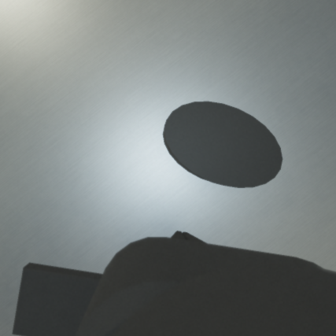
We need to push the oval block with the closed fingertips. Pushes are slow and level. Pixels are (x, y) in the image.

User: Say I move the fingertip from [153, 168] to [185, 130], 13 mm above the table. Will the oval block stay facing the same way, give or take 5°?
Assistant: No.
